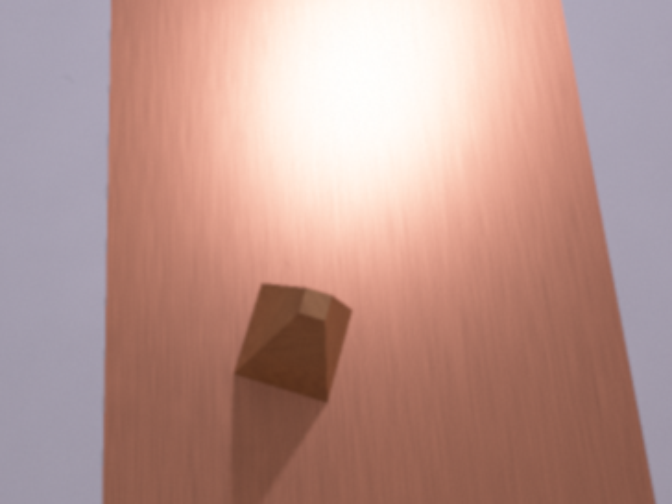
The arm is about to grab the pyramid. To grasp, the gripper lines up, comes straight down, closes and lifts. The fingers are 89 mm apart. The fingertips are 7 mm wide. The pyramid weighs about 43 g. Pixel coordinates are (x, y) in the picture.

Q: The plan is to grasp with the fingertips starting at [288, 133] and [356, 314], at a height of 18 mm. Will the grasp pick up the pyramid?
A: No.
